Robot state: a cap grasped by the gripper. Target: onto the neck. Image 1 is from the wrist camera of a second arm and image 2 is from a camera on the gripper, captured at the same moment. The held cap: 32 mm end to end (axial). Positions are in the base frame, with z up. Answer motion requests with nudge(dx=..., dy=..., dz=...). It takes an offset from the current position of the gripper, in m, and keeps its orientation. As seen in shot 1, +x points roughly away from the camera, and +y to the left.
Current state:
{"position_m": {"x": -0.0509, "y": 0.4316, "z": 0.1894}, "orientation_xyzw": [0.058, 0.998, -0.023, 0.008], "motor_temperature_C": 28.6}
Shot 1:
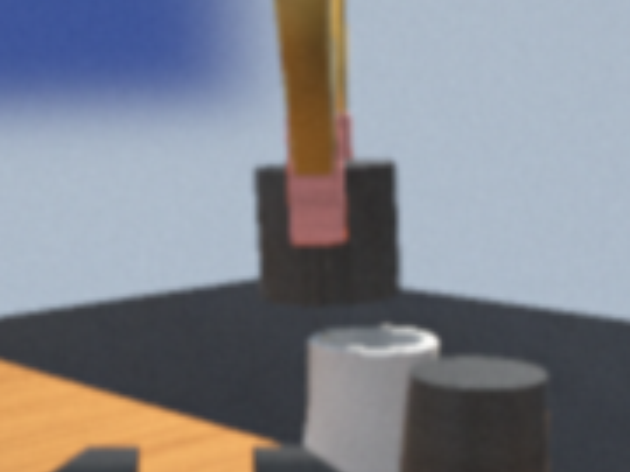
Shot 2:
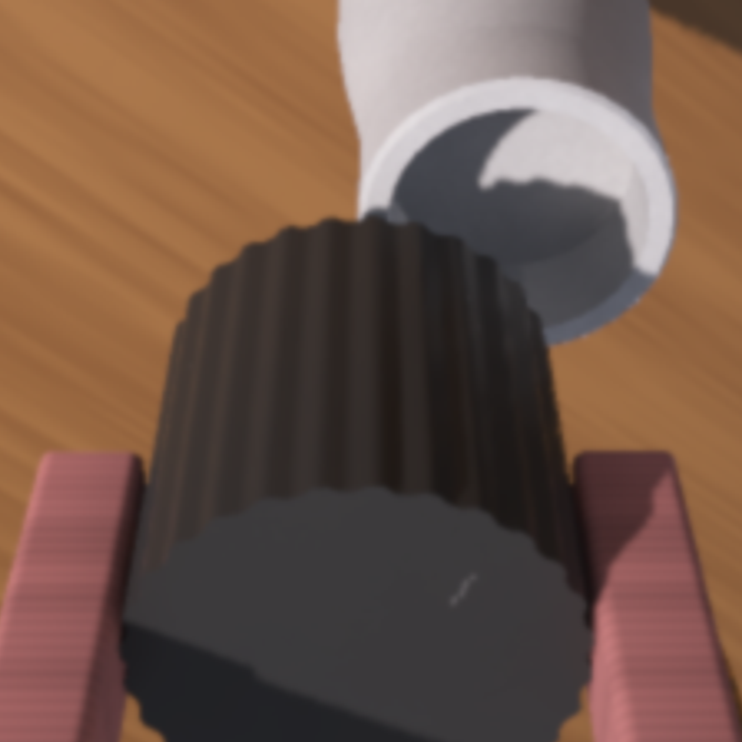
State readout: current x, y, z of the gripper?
{"x": -0.0509, "y": 0.4316, "z": 0.1894}
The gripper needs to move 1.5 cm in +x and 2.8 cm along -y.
nudge(dx=0.0150, dy=-0.0280, dz=0.0000)
